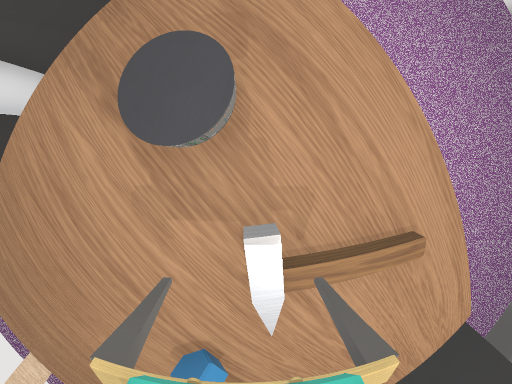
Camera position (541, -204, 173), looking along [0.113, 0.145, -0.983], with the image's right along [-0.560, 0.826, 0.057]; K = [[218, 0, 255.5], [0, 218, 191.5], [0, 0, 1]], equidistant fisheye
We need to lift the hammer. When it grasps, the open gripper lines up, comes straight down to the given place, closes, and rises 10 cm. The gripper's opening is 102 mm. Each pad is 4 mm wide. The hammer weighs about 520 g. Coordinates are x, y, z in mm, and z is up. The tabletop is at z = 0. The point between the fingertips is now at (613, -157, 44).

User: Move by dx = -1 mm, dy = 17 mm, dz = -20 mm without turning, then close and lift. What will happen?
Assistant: It's held firmly, and lifts cleanly.

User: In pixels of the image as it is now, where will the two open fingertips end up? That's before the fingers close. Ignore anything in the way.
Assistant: (197, 276) and (322, 273)

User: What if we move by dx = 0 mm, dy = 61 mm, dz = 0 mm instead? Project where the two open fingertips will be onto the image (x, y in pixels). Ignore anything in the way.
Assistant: (243, 317) and (364, 304)

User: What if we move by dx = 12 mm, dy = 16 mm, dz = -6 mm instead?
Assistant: (185, 295) and (316, 294)

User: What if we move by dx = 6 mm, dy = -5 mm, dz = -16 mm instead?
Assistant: (169, 271) and (299, 272)

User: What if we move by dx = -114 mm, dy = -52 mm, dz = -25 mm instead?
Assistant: (199, 102) and (336, 108)

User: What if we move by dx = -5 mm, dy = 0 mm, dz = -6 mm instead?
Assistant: (176, 270) and (316, 270)

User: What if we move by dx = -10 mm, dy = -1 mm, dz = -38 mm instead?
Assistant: (188, 247) and (307, 247)

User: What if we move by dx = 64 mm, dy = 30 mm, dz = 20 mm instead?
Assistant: (169, 358) and (295, 361)
